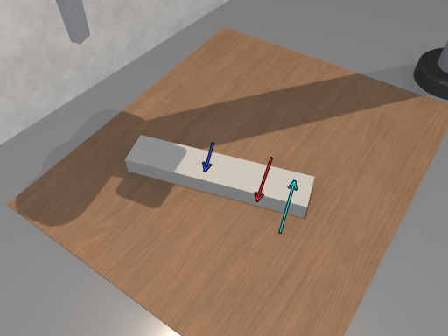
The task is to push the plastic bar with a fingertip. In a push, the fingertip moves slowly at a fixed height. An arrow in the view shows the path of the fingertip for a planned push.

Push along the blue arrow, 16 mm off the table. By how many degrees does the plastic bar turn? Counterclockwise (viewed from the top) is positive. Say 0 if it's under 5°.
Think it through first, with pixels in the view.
The push goes from (212, 143) to (205, 170).
In the view, it goes mostly down.
The center of mass is at (216, 173).
The push's line passes left of the center of mass.
Pushing down, left of the center of mass, turns it counterclockwise.
Answer: 15
